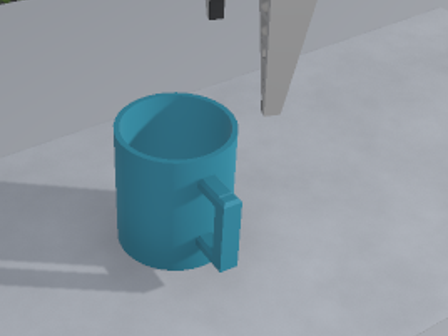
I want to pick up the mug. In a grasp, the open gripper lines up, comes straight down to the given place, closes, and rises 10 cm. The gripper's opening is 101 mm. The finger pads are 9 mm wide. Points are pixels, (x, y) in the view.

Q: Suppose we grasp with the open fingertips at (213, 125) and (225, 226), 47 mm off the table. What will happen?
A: A finger hits the mug on the way in.
